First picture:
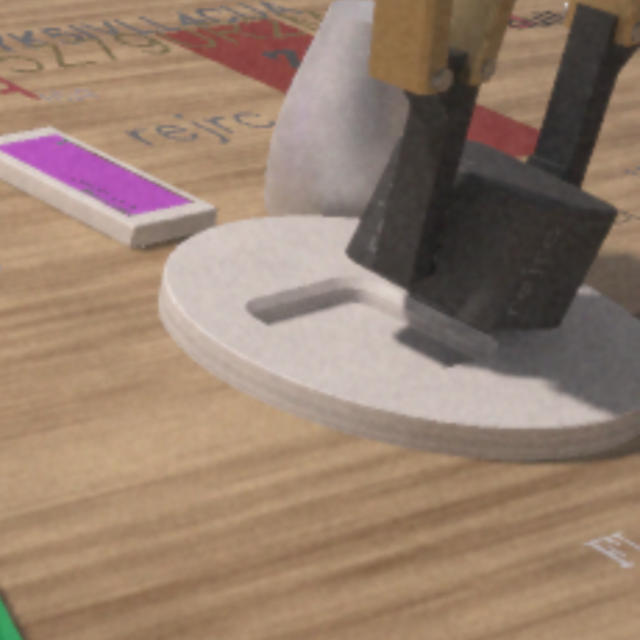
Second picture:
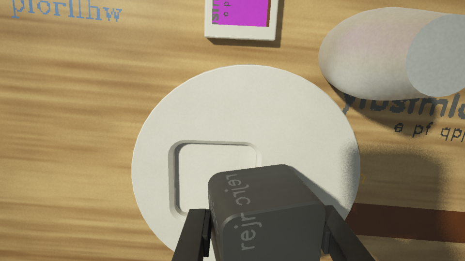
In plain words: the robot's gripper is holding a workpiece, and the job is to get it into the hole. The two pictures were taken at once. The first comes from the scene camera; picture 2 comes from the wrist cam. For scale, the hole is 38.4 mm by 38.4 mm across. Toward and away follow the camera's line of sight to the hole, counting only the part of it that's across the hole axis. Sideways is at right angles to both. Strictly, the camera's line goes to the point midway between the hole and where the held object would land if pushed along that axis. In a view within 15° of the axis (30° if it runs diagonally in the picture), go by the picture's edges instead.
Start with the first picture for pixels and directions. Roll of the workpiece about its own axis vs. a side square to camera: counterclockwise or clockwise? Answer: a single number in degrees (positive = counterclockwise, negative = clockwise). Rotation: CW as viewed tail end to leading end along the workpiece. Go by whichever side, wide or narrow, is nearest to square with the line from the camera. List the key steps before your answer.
Across its leading end, its midline runs from [381, 254] to [522, 330]
Square to the camera, that would run from [369, 257] to [532, 325]
So it's rolled about 25° clockwise
Answer: -25
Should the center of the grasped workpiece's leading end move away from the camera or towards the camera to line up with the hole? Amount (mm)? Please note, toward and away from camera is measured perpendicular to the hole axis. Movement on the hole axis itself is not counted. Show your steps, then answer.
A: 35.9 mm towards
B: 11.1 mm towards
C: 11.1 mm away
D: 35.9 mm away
The first picture: leading end at [450, 291], hole at [370, 326]
The second picture: leading end at [250, 204], hole at [214, 184]
Let g be the gap along the axis, d the offset away from the first picture's camera, and s the offset to the right in the first picture
s ≈ 13.8 mm
In the first picture it looks 11.3 mm out along the axis: 0.92 g + 0.39 d - 0.01 s = 11.3
In the second picture it looks 17.2 mm across the axis (right is positive): 0.79 d + 0.61 s = 17.2
Solving: g = 7.7 mm, d = 11.1 mm
Answer: B
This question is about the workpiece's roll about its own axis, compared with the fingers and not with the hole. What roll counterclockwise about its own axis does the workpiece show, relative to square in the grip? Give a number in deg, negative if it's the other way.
-1
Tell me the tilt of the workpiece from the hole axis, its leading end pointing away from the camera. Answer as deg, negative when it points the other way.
-9
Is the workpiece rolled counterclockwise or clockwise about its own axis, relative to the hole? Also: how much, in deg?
Counterclockwise, 4°
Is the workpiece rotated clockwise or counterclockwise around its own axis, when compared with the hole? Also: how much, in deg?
Counterclockwise, 4°
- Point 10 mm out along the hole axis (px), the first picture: [381, 284]
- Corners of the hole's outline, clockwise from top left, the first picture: [242, 306], [358, 276], [501, 345], [384, 380]
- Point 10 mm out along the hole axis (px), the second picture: [213, 194]
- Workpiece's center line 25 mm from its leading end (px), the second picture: [270, 245]
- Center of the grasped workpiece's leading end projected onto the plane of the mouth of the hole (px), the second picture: [249, 195]
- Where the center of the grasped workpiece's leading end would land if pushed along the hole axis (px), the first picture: [441, 322]
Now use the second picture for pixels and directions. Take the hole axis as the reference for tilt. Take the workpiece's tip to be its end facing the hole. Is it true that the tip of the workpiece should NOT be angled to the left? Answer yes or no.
yes
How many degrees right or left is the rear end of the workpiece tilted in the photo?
13° right.
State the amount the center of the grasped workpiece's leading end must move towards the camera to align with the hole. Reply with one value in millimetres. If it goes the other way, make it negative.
6.5
